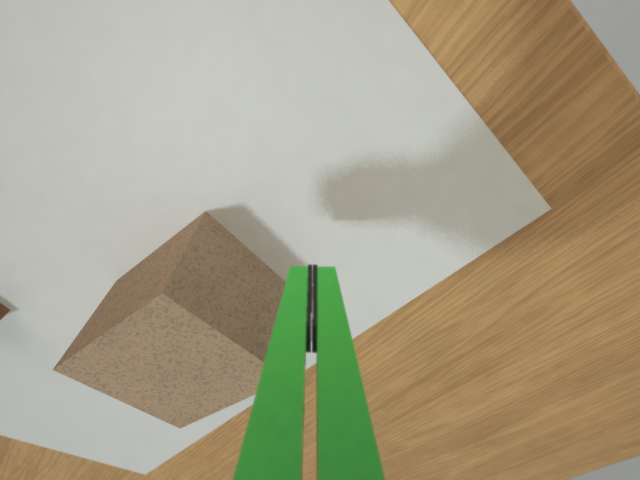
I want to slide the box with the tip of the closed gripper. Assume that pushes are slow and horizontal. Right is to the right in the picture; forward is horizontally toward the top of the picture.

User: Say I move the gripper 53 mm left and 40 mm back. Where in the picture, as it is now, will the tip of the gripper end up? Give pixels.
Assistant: (188, 348)

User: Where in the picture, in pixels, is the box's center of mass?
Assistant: (192, 324)

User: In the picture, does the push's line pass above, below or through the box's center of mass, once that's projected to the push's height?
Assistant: Through it

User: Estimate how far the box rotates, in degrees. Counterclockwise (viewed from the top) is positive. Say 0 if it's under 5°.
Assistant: 0
